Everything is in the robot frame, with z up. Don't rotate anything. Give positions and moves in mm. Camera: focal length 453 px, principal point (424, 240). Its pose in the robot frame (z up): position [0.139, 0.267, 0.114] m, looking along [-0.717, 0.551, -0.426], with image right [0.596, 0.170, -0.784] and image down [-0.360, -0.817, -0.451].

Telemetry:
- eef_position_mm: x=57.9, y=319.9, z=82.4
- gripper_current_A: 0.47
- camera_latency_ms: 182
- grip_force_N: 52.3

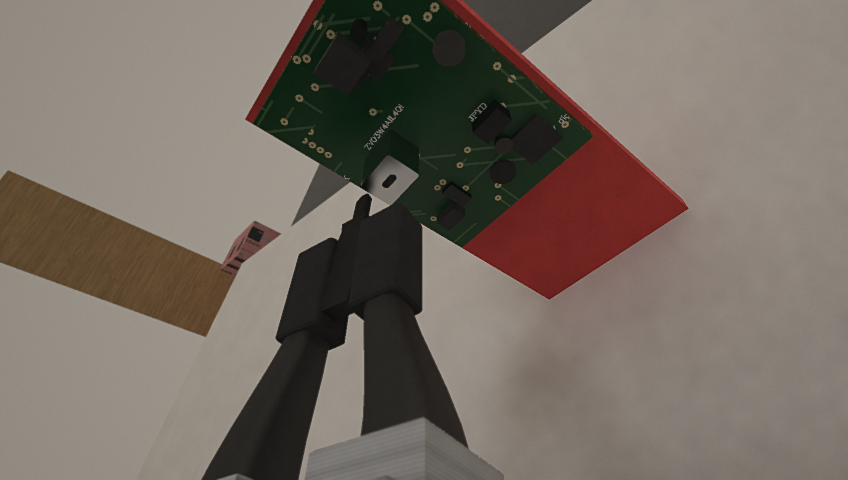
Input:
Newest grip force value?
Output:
52.3 N
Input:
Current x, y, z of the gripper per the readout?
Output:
x=57.9, y=319.9, z=82.4
